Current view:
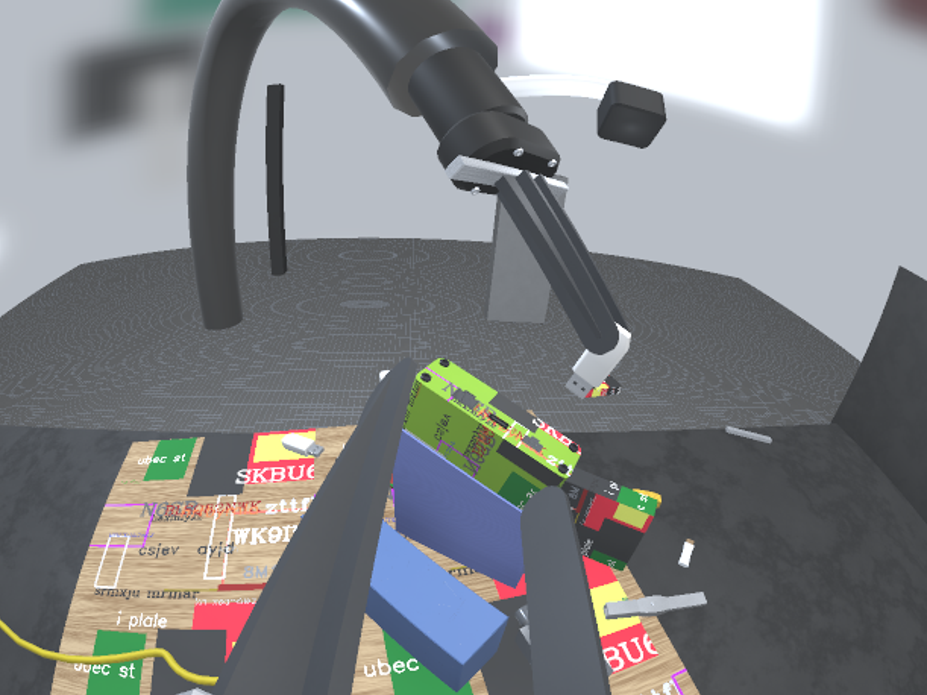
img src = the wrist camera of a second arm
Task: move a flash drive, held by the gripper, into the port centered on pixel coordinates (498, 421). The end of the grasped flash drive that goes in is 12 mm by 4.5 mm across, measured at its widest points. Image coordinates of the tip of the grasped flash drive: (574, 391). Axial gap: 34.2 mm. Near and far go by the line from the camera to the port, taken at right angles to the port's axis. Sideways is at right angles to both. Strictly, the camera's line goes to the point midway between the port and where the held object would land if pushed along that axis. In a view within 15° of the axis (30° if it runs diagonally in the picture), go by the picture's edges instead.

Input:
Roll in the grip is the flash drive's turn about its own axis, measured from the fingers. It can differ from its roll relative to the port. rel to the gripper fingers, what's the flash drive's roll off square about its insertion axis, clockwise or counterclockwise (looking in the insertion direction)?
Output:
counterclockwise

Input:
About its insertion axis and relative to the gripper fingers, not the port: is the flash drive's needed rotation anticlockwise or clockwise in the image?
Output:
clockwise

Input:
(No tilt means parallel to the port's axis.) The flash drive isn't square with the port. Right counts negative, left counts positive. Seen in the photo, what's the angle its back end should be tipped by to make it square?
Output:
4°

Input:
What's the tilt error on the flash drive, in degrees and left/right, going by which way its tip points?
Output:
4° left

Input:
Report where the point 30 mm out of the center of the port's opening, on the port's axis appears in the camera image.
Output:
(520, 382)

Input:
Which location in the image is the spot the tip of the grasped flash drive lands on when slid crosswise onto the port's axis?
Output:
(523, 376)

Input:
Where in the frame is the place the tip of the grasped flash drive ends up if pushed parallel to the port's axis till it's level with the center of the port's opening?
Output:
(546, 433)

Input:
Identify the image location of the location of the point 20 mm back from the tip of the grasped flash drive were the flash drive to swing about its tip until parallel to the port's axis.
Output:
(592, 363)

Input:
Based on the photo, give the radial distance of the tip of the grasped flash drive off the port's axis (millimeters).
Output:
30.1 mm
